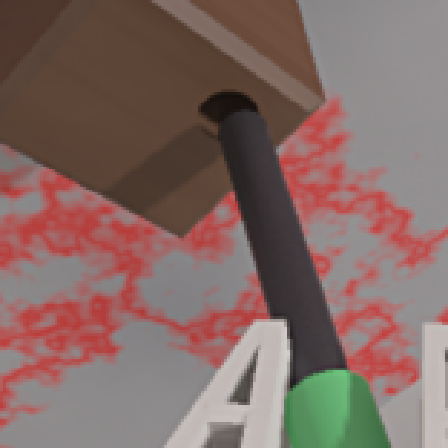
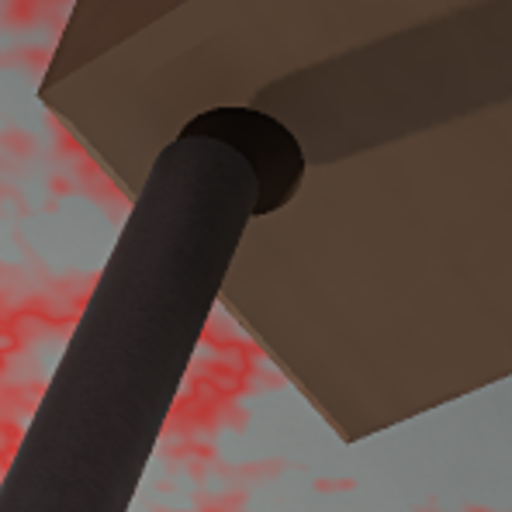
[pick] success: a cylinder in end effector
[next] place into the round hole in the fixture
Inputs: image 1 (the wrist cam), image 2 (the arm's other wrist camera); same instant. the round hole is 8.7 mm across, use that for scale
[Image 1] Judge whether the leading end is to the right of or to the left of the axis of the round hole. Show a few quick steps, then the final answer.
Leading end at (243, 131), round hole at (228, 116)
Gap along the axis ≈ 3.3 mm
Pushed straight in, it lands at (240, 117)
Its miss has a component of 11.5 px to the right
Scale that way ≈ 7.17 px/mm
Offset = 11.5 / 7.17 = 1.6 mm
=> right
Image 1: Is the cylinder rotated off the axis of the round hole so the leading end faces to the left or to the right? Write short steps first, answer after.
Leading end at (243, 131)
50 mm back along its center line: (330, 411)
If it were straight, that would be at (297, 418)
The difference has a component of 32.9 px to the right
At about 9.36 px/mm, that's 32.9 / 9.36 = 3.5 mm
Its tail end leans asin(3.5 / 50) = 4° that way, so its leading end points to the left
=> left
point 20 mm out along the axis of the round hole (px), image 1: (245, 211)
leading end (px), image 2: (205, 182)
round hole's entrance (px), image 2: (238, 162)
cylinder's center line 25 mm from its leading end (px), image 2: (89, 441)
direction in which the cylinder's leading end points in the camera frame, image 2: [0.32, -0.72, 0.61]
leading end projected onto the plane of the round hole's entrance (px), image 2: (214, 152)
